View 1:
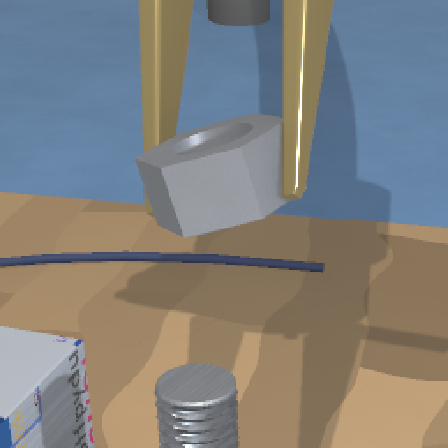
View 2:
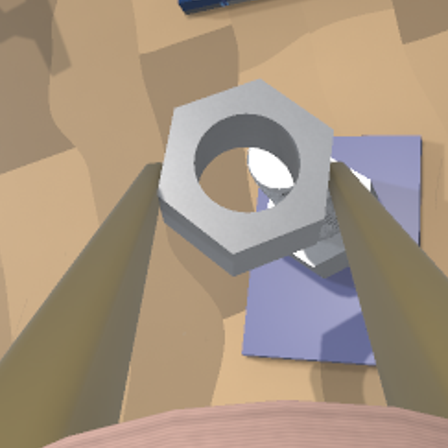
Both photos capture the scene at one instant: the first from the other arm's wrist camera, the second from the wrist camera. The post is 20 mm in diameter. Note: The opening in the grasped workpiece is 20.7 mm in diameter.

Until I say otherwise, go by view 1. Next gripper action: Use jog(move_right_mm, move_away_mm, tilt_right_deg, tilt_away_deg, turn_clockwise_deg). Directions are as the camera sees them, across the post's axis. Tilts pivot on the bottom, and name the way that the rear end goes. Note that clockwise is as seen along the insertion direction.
jog(-10.2, -19.3, 15, -7, 0)
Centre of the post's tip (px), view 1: (195, 382)
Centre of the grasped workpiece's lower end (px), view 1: (231, 207)
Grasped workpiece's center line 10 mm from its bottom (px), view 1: (219, 167)
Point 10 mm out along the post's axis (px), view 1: (194, 345)
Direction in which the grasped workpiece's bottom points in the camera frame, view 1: [0.26, 0.87, 0.41]
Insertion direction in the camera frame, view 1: [-0.02, 0.86, 0.51]
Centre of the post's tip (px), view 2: (281, 155)
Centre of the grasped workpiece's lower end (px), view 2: (246, 191)
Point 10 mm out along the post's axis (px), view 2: (272, 141)
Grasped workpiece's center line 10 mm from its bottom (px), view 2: (246, 174)
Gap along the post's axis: 36.1 mm
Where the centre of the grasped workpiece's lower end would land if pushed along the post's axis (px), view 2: (286, 236)
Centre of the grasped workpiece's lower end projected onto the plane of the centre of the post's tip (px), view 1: (236, 341)

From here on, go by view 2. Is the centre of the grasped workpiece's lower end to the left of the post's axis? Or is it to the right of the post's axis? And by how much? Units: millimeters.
Right, 0.7 mm

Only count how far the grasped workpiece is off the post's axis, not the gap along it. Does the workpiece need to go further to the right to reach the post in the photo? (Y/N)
N
